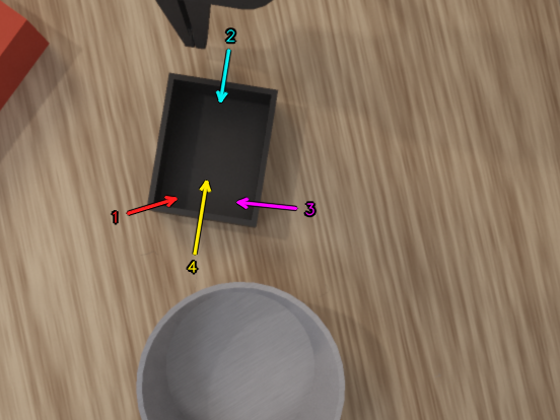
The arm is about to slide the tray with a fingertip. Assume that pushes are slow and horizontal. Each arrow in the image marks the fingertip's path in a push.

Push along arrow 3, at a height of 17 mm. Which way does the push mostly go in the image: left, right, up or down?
left

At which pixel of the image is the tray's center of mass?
(213, 153)

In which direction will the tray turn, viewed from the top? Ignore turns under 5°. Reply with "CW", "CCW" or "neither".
CW
